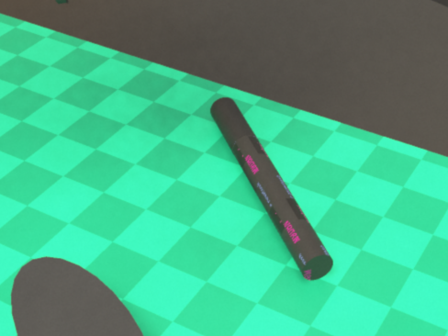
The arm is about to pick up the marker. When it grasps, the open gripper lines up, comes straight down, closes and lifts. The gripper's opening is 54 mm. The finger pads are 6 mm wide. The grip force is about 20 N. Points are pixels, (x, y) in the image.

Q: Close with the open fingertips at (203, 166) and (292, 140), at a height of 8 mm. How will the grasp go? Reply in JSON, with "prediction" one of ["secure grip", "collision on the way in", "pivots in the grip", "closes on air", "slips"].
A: {"prediction": "secure grip"}
